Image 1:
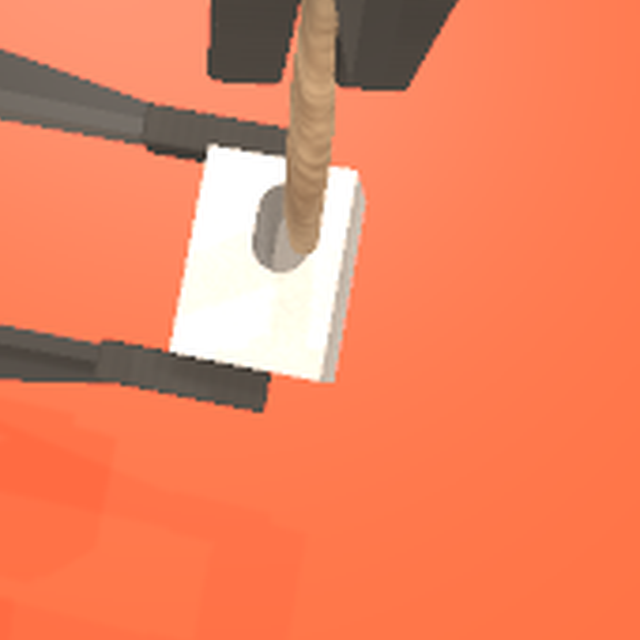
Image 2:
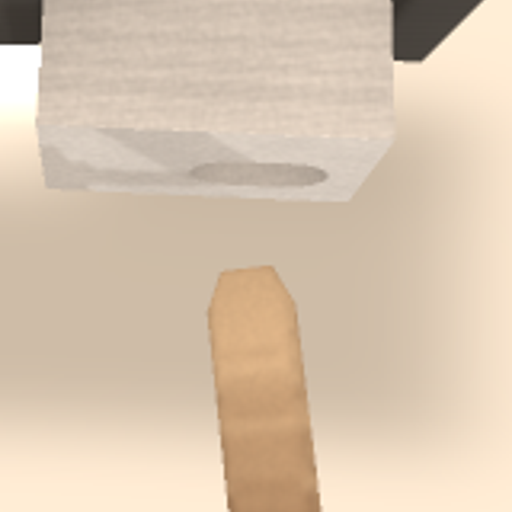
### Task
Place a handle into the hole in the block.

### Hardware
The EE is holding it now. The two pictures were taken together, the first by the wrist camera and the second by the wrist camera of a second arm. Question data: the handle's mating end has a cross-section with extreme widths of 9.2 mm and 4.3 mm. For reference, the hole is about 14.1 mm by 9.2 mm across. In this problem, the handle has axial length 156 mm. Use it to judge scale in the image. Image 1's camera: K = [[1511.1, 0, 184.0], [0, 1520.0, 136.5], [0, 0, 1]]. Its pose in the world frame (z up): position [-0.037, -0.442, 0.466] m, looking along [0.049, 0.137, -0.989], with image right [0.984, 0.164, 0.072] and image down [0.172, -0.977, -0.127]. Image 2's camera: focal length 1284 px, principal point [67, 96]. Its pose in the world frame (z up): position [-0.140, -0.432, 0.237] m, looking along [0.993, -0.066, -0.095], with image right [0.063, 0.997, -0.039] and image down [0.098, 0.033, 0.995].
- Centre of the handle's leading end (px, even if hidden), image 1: [300, 230]
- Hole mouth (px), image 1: [283, 227]
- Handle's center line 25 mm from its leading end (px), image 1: [304, 190]
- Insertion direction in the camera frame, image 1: [0.15, 0.16, 0.97]
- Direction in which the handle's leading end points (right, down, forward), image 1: [0.05, 0.28, 0.96]
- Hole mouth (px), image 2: [258, 174]
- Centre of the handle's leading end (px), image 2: [246, 269]
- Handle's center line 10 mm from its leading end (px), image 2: [258, 368]
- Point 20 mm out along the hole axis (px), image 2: [257, 373]
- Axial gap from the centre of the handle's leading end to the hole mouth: 9.1 mm
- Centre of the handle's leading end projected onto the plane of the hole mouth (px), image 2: [247, 183]
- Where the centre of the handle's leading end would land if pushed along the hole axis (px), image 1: [305, 236]

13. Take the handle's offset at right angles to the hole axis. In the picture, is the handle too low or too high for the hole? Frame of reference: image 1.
It's too low in the picture.

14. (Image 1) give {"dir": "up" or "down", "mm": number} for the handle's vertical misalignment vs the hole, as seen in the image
{"dir": "down", "mm": 1.5}

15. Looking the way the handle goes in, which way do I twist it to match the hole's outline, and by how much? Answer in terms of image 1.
Clockwise, 20°

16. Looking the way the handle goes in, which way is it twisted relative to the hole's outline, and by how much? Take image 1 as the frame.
Counterclockwise, 20°

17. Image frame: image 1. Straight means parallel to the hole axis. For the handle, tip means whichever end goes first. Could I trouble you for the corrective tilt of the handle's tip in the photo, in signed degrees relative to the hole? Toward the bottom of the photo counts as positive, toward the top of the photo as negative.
-7°

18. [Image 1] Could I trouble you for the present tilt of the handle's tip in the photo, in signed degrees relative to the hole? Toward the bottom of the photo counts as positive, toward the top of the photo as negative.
+7°

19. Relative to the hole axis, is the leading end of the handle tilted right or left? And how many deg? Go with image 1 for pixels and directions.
6 deg left
